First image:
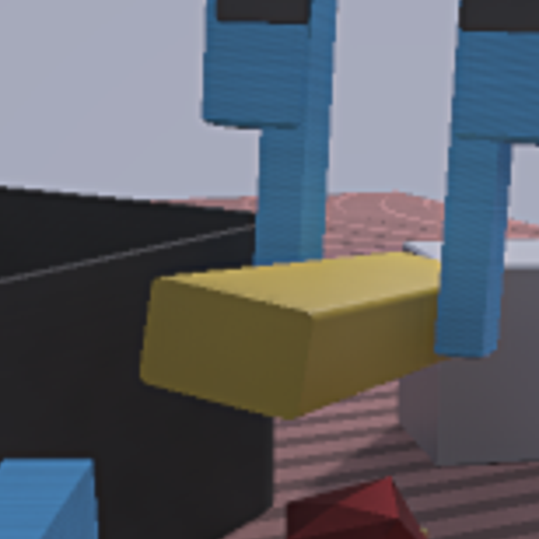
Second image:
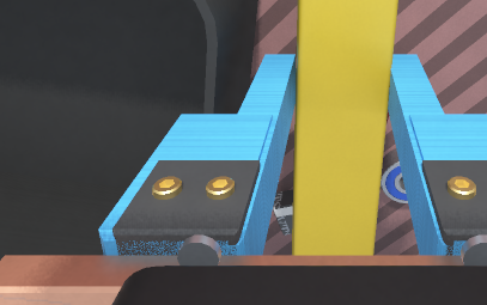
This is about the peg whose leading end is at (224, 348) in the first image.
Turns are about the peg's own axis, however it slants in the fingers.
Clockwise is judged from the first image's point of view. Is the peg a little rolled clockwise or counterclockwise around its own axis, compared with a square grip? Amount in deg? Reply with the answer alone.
clockwise, 7°
